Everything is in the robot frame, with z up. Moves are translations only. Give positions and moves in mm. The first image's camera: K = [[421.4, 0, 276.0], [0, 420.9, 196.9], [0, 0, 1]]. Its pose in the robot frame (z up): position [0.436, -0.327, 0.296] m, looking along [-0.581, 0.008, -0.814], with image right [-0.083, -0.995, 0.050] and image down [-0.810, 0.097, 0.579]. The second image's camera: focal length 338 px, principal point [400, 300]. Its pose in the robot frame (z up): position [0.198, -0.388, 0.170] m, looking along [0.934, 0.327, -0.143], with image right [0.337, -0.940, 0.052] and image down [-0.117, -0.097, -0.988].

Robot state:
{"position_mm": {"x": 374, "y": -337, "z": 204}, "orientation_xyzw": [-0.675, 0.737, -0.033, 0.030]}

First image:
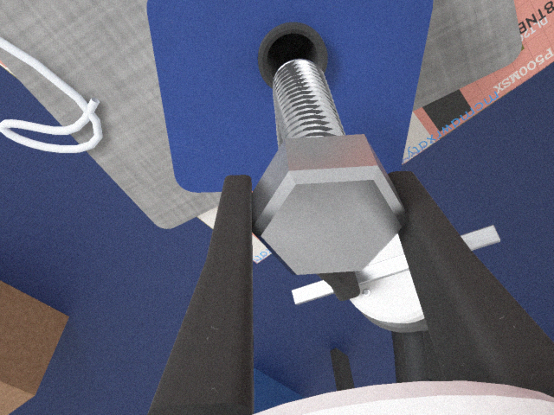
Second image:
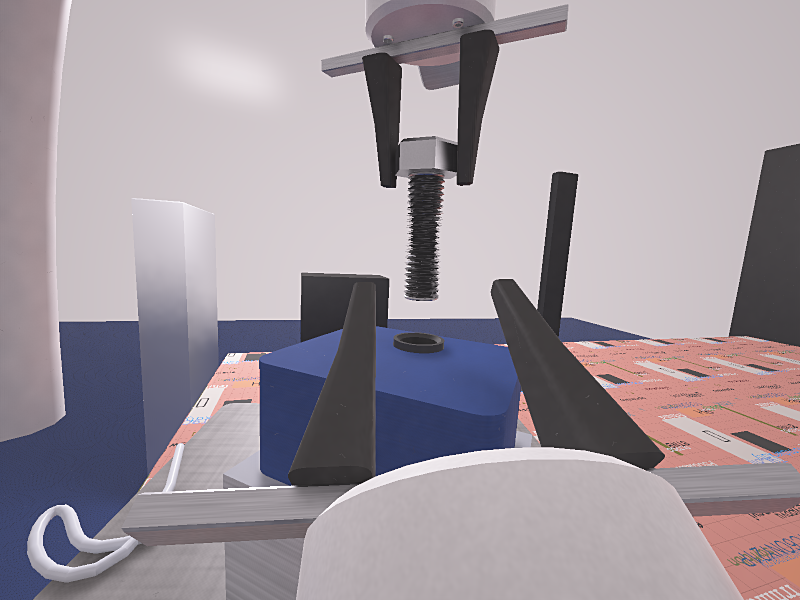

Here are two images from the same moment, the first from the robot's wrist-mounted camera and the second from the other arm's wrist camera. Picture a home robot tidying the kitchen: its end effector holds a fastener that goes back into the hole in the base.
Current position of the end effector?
{"x": 374, "y": -337, "z": 204}
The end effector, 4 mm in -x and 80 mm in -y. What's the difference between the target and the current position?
{"x": -4, "y": -80, "z": 0}
